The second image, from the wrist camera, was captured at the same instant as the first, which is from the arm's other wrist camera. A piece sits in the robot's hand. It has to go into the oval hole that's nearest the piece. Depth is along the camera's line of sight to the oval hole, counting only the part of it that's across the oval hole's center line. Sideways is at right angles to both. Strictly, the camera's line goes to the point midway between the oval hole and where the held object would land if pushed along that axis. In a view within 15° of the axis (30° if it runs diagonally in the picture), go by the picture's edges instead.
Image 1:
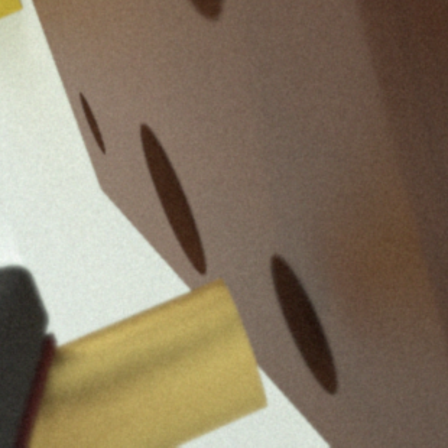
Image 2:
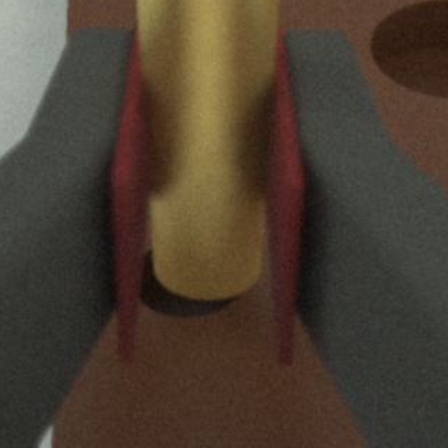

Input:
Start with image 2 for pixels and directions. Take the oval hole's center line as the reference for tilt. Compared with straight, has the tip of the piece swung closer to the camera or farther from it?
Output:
closer
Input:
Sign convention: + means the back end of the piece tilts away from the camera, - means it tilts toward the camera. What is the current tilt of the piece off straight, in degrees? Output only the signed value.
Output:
+9
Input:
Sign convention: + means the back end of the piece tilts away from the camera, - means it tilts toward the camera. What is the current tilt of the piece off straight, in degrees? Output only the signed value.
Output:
+9
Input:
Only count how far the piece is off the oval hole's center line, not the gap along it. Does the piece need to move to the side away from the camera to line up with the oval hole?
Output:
Yes
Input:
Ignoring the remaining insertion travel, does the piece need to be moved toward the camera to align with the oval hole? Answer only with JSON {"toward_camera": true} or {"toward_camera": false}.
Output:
{"toward_camera": false}
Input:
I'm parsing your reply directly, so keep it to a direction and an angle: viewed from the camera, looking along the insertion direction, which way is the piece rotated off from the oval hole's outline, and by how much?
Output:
clockwise 4°
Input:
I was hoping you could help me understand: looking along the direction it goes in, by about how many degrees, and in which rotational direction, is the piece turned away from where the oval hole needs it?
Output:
4° clockwise
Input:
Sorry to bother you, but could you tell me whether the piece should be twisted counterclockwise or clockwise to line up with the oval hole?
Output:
Counterclockwise
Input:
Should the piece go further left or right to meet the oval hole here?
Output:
left
